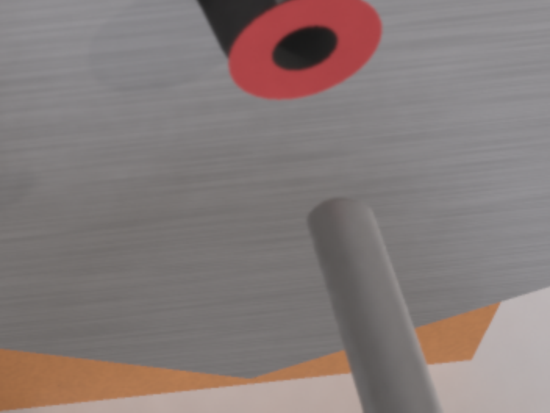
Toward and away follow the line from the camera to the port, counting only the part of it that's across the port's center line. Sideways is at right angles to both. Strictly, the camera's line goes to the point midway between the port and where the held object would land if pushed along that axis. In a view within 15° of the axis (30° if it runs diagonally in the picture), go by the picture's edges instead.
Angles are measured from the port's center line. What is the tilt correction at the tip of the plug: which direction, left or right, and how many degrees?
Left, 9°

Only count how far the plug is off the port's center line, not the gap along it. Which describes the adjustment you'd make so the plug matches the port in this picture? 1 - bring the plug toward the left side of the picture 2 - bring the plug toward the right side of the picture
2

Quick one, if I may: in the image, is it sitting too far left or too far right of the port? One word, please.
left

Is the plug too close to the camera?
No.
